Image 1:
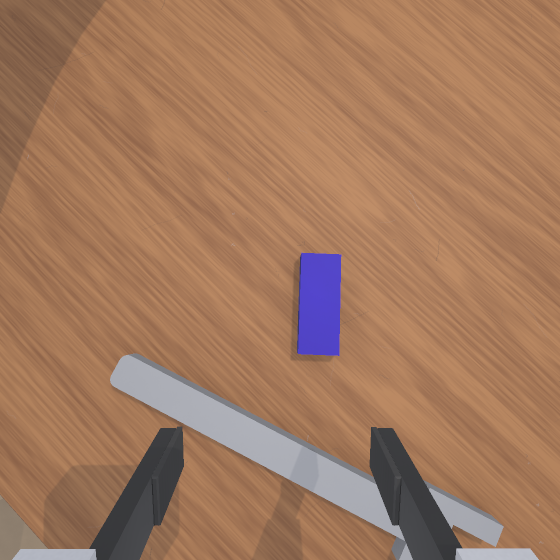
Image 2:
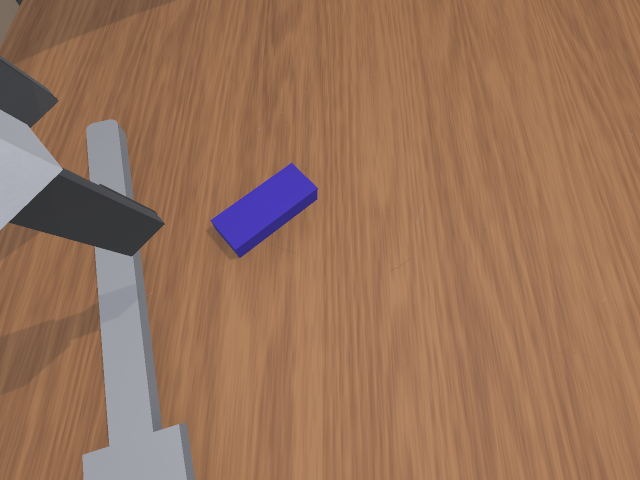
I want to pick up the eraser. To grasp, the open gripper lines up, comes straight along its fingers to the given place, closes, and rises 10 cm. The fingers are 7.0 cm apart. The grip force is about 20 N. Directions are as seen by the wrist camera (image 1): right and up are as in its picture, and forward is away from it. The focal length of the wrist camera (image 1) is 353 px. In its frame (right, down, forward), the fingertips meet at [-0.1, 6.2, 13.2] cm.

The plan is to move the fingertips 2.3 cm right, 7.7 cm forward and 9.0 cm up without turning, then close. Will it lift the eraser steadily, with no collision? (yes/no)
no

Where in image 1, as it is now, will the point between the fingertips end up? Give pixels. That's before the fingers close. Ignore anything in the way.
[317, 233]

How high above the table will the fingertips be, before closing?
1.4 cm
